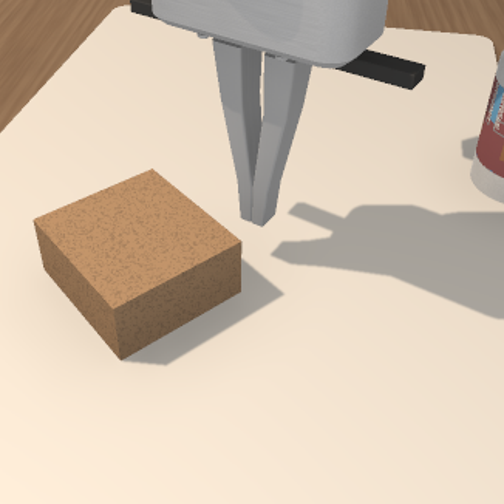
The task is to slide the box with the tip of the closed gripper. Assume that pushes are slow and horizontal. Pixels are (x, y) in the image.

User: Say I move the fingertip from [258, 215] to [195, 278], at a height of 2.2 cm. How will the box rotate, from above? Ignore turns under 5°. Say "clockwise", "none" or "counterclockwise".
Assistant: clockwise
